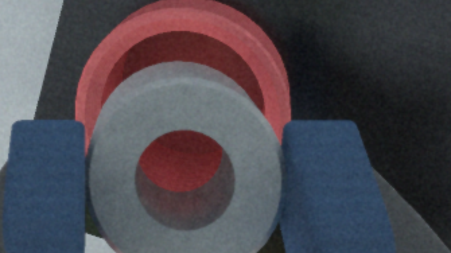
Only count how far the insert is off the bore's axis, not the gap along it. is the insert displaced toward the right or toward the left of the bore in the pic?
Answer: toward the right

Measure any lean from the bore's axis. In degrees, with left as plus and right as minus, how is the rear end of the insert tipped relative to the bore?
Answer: -7°

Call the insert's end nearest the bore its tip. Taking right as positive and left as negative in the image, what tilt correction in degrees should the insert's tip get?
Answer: 7°

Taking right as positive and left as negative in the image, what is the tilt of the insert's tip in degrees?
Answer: -7°

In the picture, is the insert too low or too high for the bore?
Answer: It's too low in the picture.

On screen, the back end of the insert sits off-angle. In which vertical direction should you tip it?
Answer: Down

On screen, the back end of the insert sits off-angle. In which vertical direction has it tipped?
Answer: Up
